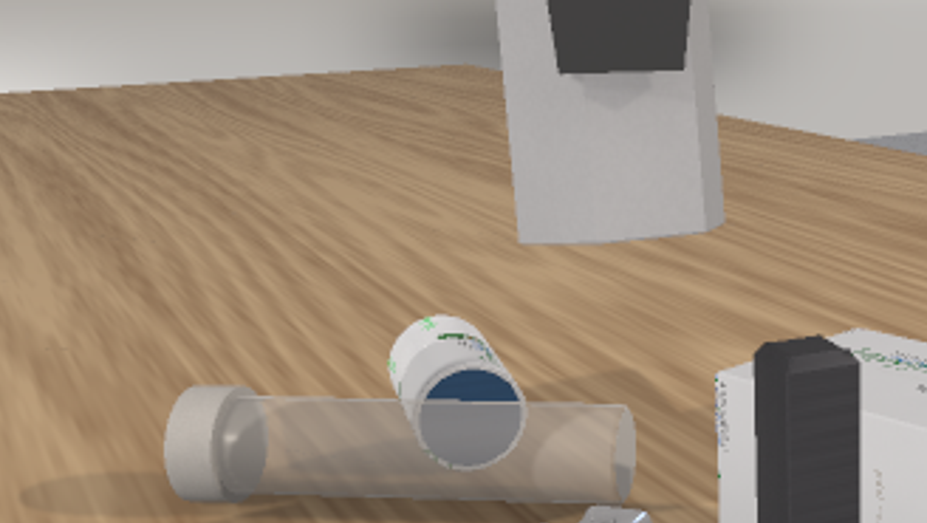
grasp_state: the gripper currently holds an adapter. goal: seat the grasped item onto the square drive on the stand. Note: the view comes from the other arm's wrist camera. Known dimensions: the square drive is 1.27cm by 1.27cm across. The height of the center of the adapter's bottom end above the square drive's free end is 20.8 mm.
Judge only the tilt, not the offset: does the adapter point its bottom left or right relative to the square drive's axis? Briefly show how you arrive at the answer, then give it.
Bottom at (625,234)
20 mm back along its center line: (612,89)
If it were straight, that would be at (618,89)
The difference has a component of 7.3 px left
At about 7.35 px/mm, that's 7.3 / 7.35 = 1.0 mm
Its back end leans asin(1.0 / 20) = 3° that way, so its bottom points right
=> Right
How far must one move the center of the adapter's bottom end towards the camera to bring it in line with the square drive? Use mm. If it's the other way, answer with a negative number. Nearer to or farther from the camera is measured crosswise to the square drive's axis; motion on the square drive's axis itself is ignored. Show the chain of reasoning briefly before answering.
Bottom at (625,234), square drive at (806,345)
Gap along the axis ≈ 20.8 mm
Pushed straight on, it lands at (631,376)
Its miss has a component of 25.3 px closer to the camera
Scale that way ≈ 1.93 px/mm
Offset = 25.3 / 1.93 = 13.1 mm
=> -13.1
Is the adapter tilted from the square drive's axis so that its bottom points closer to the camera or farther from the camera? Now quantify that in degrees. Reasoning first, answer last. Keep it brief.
If it were straight, the adapter would be seen about 78° from end-on
It's seen about 86° from end-on
Its back end leans 86 - 78 = 8° farther from the camera, so its bottom points closer to the camera
=> 8° closer
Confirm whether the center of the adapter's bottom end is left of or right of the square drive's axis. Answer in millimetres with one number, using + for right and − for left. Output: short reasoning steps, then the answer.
Bottom at (625,234), square drive at (806,345)
Gap along the axis ≈ 20.8 mm
Pushed straight on, it lands at (631,376)
Its miss has a component of 175.1 px left
Scale that way ≈ 6.78 px/mm
Offset = 175.1 / 6.78 = 25.8 mm
=> -25.8
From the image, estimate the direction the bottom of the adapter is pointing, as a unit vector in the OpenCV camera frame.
[0.07, 0.99, 0.13]
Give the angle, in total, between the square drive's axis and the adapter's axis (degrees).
8
